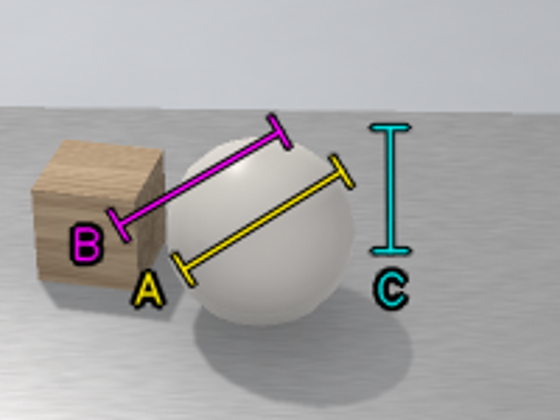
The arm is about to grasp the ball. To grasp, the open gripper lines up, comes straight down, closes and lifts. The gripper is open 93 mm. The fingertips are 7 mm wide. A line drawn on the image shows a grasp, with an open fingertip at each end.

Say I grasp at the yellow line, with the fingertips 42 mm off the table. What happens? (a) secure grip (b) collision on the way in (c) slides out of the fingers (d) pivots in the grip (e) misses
a
